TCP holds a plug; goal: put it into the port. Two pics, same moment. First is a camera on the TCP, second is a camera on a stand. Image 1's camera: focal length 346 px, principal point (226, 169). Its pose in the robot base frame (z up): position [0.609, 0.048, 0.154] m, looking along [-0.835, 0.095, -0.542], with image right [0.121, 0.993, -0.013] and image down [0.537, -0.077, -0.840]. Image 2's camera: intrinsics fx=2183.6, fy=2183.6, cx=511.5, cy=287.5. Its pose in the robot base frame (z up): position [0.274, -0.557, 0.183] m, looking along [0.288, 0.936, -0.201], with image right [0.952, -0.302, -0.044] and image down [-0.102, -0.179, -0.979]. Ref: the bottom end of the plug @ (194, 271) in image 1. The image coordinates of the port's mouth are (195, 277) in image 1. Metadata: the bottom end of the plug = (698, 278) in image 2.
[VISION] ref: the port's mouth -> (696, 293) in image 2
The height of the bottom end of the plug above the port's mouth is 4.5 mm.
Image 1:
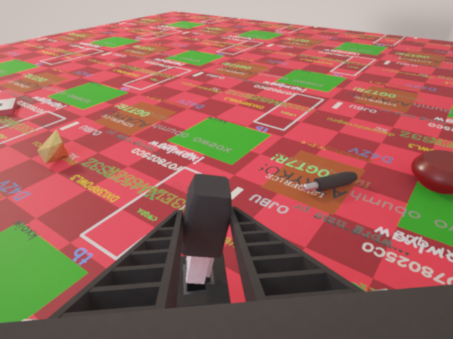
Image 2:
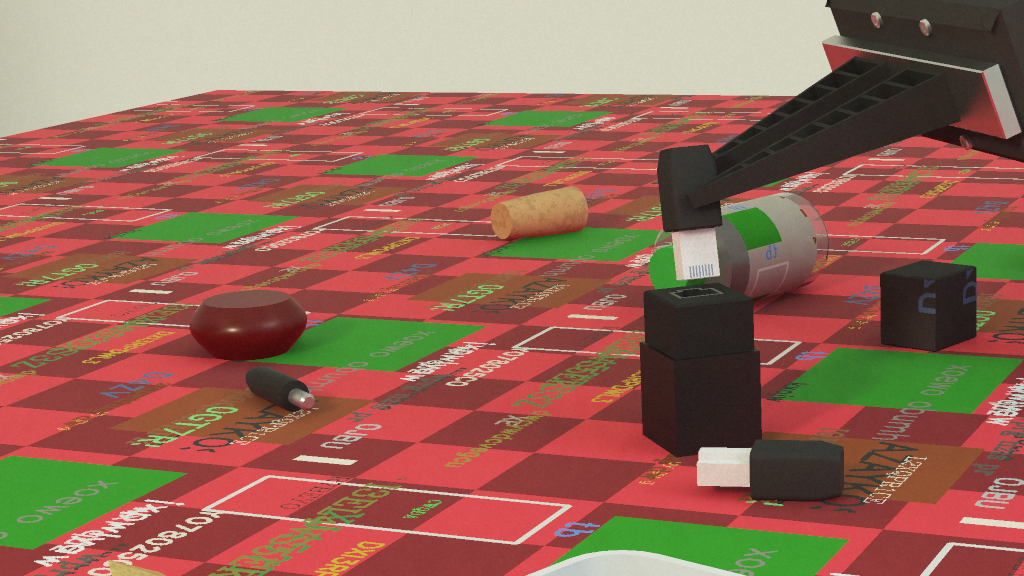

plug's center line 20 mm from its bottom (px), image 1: (202, 231)
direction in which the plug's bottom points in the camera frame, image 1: [-0.19, 0.84, 0.51]
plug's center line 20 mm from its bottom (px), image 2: (691, 212)
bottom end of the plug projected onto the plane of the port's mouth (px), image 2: (698, 293)
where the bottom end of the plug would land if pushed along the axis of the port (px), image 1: (195, 279)
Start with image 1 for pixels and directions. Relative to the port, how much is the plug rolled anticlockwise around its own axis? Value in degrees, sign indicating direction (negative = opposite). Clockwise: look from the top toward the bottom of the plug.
-2
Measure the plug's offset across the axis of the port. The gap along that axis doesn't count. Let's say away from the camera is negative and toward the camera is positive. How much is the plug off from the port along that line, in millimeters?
+0.8 mm
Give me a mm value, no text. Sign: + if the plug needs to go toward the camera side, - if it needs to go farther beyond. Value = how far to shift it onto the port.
-0.8
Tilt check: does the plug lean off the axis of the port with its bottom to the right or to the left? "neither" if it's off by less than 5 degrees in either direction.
left
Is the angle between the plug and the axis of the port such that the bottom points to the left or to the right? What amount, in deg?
12 degrees left
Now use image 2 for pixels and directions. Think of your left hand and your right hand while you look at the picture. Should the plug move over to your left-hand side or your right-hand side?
It should move over to the left-hand side.
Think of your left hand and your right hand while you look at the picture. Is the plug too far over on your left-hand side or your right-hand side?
It's too far over on the right-hand side.
